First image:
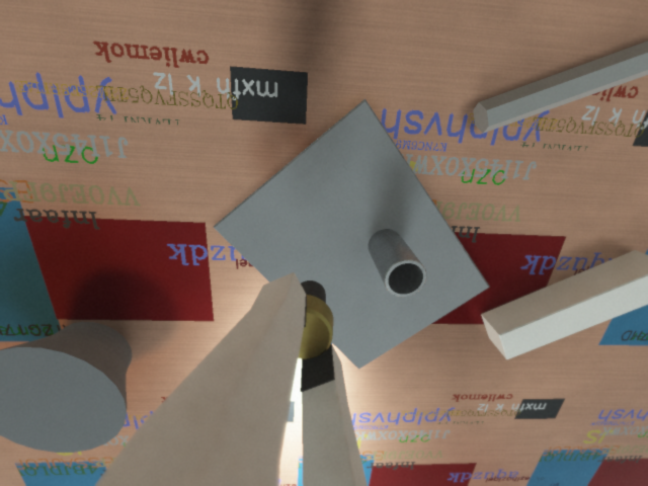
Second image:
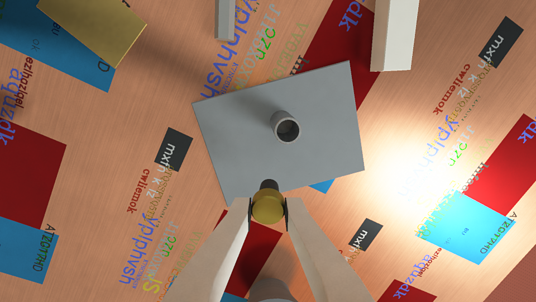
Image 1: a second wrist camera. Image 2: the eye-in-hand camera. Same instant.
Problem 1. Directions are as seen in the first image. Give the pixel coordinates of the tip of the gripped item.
[310, 294]
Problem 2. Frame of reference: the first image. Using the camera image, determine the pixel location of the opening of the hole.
[405, 279]
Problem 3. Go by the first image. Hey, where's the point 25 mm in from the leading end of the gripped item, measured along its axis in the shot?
[303, 328]
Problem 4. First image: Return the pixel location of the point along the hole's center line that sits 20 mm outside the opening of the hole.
[421, 305]
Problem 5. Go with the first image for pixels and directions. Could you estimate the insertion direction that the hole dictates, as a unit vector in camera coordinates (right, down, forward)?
[-0.07, -0.40, 0.92]
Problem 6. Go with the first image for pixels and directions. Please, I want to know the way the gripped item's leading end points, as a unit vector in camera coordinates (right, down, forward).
[0.06, -0.33, 0.94]
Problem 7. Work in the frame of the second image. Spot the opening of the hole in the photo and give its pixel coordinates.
[288, 131]
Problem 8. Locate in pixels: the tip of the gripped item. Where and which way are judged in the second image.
[269, 187]
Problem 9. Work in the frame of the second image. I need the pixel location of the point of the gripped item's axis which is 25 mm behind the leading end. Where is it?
[268, 207]
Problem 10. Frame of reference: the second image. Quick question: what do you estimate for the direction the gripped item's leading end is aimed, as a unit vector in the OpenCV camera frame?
[0.04, -0.37, 0.93]
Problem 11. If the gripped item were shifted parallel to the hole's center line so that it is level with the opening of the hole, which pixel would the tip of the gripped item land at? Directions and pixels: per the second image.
[269, 185]
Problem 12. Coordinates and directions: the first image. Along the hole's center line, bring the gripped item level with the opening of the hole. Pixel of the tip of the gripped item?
[310, 290]
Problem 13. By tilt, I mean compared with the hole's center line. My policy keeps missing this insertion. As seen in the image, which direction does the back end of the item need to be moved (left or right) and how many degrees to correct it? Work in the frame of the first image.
Right, 5.6 degrees
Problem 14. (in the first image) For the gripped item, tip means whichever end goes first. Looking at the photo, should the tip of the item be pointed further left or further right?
It should be pointed further left.
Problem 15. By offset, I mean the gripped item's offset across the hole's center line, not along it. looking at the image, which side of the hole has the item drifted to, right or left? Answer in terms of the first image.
left
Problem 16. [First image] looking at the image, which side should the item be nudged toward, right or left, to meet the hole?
right
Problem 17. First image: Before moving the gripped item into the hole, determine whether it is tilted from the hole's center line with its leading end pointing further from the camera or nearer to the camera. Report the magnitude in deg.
Further, 5.8°
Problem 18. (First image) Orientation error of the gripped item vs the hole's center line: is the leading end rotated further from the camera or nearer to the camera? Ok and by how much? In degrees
Further, 5.8°
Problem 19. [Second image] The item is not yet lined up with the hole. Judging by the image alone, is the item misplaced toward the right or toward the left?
Toward the left
